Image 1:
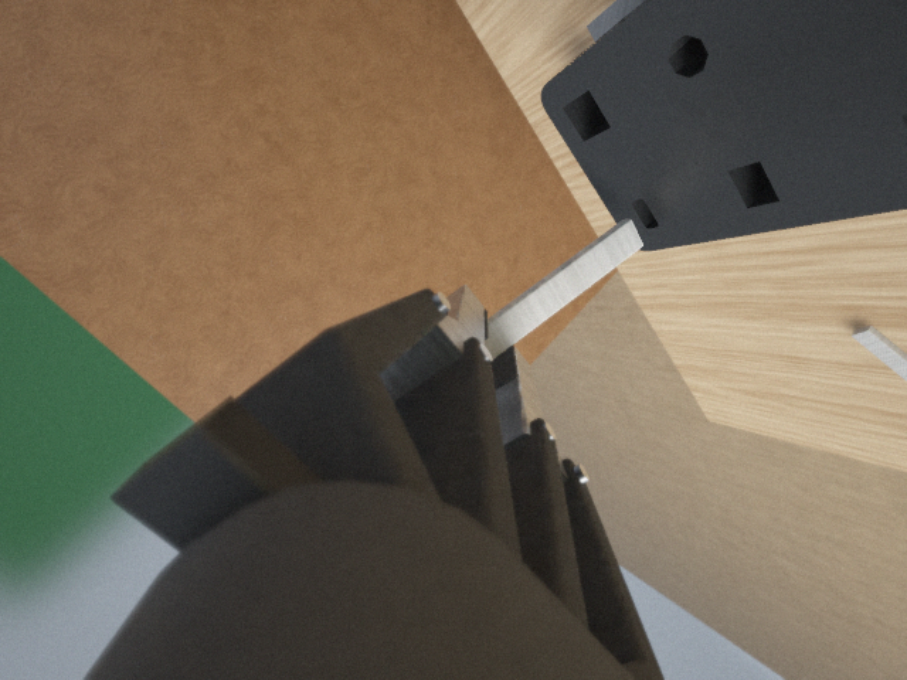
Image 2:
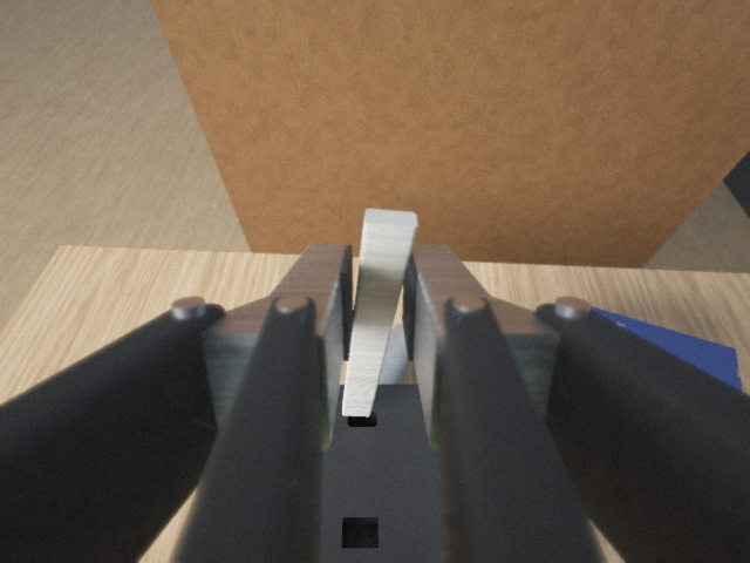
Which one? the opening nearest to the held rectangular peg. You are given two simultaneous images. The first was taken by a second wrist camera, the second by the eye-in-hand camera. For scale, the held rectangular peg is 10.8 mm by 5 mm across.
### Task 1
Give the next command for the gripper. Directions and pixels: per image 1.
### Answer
Tilt the held rectangular peg's rear end 8.8° to the right and 3.6° nearer to the camera, pivoting on its tip. Shift the held rectangular peg 1.4 mm to the left and 2.1 mm nearer to the camera. Then push it straight in.
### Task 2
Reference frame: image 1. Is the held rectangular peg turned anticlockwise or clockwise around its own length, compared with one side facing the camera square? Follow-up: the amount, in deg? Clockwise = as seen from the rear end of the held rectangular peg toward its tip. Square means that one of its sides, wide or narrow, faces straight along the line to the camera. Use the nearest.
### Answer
clockwise, 18.8°
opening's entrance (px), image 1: (644, 214)
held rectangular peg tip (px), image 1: (632, 233)
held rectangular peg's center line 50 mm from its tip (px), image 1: (518, 318)
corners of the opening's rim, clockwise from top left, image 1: (629, 202), (642, 198), (660, 226), (646, 229)
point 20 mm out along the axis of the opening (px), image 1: (609, 251)
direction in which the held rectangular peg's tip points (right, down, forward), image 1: [0.79, -0.58, 0.18]
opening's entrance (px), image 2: (362, 419)
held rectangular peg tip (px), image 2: (356, 409)
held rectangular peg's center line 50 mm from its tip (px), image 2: (370, 333)
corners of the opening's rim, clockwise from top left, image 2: (347, 411), (377, 411), (377, 426), (347, 426)
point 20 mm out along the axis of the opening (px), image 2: (361, 402)
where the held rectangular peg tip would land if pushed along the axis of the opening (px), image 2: (357, 415)
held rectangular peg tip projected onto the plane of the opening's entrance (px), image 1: (644, 220)
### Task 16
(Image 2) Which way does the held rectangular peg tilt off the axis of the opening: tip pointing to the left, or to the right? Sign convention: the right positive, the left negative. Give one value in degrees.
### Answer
-7.3
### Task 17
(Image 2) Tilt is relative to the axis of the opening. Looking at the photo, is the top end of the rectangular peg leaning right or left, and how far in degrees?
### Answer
Right, 7.3°
